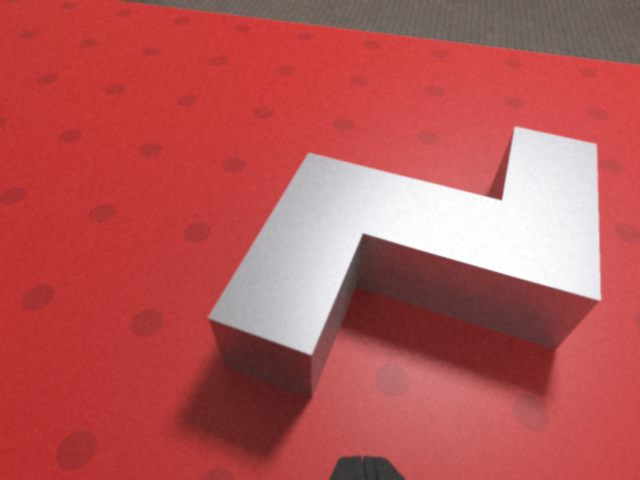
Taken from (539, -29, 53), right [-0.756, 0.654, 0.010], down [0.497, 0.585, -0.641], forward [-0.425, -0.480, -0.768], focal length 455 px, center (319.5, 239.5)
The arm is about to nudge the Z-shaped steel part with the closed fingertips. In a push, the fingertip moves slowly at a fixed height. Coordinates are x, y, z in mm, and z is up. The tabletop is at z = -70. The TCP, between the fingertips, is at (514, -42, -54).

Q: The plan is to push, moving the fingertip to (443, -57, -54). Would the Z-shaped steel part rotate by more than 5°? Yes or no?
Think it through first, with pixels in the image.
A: The push goes from (362, 464) to (497, 256).
In the image, it goes mostly up.
The center of mass is at (425, 246). Projected to the push's height, it's at (427, 240).
The push's line passes right of the center of mass.
Pushing up, right of the center of mass, turns it counterclockwise.
Answer: Yes
